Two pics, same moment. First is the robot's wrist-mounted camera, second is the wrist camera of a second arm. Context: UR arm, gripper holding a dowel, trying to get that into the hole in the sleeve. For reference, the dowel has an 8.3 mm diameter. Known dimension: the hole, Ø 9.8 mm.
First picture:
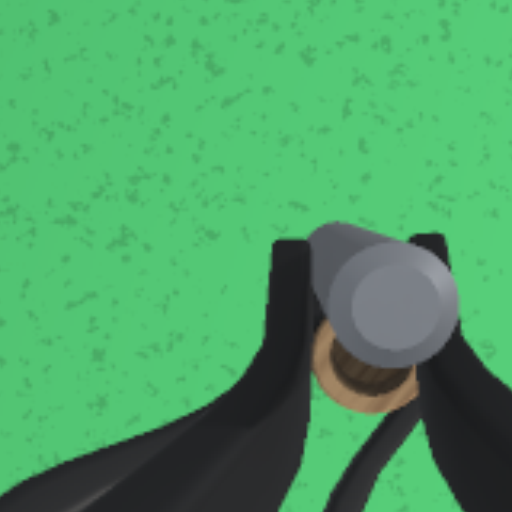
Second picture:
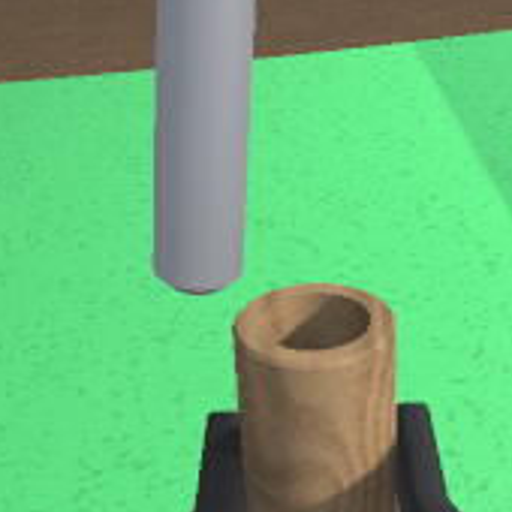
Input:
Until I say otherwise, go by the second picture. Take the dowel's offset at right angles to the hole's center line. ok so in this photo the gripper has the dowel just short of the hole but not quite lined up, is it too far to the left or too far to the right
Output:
too far to the left
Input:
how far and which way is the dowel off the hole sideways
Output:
10.1 mm left
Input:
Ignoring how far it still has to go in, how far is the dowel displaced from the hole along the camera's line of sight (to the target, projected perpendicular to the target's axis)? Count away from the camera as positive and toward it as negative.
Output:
+7.9 mm
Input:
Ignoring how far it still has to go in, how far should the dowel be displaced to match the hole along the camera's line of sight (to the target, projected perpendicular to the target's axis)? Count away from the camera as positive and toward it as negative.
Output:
-7.9 mm
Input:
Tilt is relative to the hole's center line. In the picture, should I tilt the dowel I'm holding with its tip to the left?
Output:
No
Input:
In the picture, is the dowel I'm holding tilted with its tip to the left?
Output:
Yes
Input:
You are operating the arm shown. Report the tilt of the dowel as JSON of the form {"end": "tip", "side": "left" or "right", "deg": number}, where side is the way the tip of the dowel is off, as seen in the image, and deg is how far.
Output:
{"end": "tip", "side": "left", "deg": 6}
